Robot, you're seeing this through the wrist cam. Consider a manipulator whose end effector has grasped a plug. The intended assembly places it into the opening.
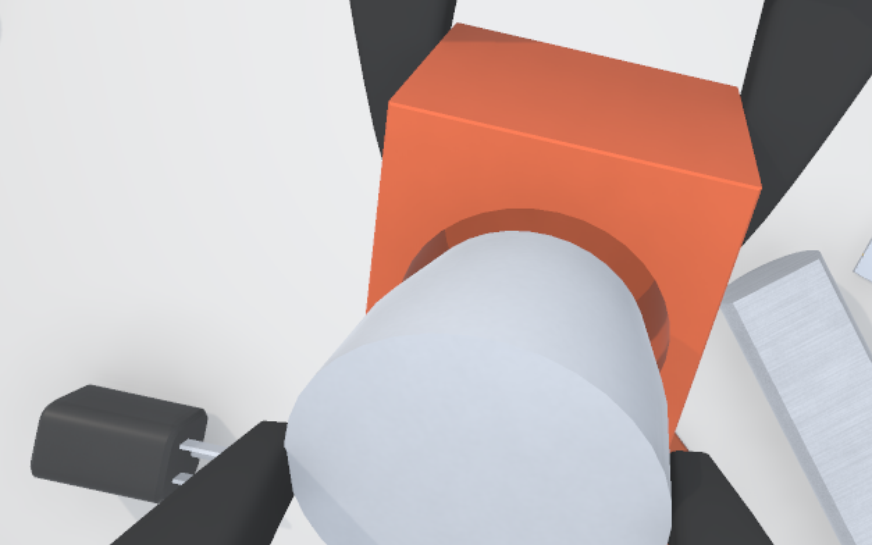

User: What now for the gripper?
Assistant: Swing the plug's tail end 3.2° to the right, pivoting on its leading end. Shift the plug 3.6 mm away from the viewer. Then slide it straight in.
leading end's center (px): (527, 333)
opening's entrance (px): (531, 329)
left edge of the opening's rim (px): (398, 296)
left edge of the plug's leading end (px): (415, 302)
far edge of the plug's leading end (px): (507, 419)
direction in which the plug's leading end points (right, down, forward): [0.17, -0.44, 0.88]
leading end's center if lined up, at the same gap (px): (524, 358)
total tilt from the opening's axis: 3.2°
